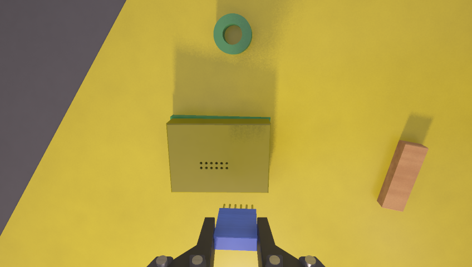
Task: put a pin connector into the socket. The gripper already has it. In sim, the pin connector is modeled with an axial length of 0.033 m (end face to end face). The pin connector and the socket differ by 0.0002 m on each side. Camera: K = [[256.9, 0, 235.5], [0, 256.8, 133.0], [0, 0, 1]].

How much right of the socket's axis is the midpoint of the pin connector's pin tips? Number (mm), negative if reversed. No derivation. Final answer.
19
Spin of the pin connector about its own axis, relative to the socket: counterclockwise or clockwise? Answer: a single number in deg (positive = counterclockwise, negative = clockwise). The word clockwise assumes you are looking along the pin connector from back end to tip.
0
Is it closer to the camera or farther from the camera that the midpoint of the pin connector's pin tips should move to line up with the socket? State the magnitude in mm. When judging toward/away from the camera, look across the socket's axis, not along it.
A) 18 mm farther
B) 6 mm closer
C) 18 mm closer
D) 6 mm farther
C
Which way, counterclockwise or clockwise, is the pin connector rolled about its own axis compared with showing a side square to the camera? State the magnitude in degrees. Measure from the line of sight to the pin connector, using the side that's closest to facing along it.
Counterclockwise, 4°
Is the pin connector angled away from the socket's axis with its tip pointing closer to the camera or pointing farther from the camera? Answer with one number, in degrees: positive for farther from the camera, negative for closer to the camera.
-1
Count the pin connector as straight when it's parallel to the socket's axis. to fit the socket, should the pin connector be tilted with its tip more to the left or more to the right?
left
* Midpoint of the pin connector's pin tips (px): x=238, y=207
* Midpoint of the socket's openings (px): x=213, y=165
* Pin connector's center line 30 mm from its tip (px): x=235, y=239
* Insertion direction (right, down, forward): [0.02, -0.27, 0.96]
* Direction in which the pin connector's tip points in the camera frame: [0.05, -0.28, 0.96]
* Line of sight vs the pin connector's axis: 33°
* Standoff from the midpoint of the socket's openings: 19 mm
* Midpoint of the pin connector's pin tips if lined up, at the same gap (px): x=210, y=178
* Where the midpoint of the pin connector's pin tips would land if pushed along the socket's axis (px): x=238, y=192
